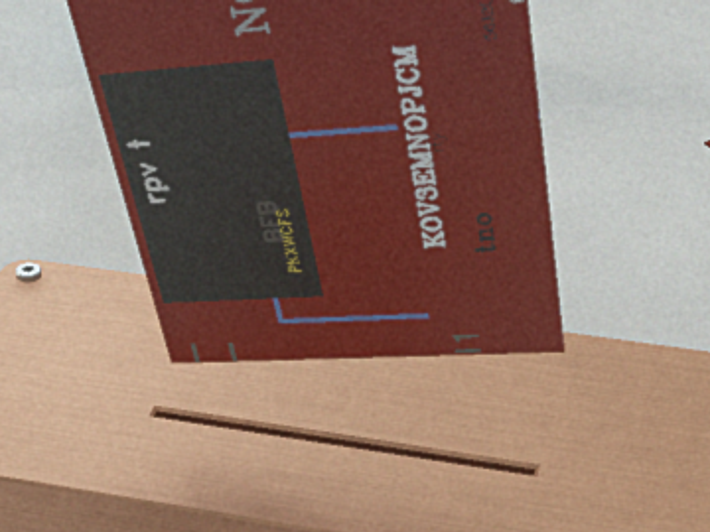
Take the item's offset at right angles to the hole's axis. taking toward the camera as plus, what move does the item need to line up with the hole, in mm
-2.8 mm
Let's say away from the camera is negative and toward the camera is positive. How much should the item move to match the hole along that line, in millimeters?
-2.8 mm
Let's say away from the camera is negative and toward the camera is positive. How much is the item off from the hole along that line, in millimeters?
+2.8 mm
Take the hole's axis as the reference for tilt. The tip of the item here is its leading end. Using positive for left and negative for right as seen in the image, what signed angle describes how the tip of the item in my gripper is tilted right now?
-11.7°
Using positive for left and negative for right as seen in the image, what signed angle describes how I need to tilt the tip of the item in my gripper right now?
11.7°
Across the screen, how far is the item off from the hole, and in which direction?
2.3 mm to the right
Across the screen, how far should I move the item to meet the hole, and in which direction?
2.3 mm to the left
